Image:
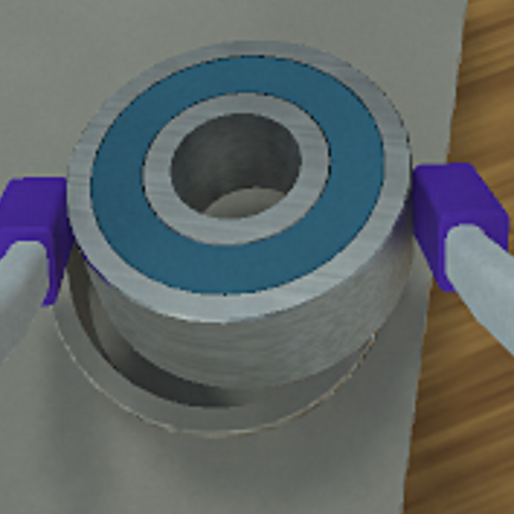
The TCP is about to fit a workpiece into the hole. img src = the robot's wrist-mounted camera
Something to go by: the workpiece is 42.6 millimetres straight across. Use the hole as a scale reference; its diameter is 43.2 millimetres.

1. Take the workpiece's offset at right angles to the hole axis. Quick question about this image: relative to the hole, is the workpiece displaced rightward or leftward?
It's displaced rightward.

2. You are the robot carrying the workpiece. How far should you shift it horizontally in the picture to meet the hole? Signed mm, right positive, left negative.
-4.9 mm

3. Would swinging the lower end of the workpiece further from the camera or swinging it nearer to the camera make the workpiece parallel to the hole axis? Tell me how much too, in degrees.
further, 18°

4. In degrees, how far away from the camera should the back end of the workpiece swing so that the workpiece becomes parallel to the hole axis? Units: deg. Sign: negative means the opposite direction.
-18

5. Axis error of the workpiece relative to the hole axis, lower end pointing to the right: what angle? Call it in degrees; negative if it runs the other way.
1

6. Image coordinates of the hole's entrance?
(217, 249)

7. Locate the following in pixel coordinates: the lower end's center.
(251, 237)

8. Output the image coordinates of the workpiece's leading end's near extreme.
(287, 382)

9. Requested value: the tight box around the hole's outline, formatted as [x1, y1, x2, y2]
[68, 109, 370, 407]

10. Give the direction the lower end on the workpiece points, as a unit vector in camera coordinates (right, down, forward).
[0.14, 0.68, 0.72]

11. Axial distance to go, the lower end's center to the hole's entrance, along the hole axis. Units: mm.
9.3 mm

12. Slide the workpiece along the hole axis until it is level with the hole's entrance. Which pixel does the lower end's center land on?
(255, 255)

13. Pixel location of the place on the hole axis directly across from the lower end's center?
(212, 231)

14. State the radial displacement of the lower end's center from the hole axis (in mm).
5.4 mm
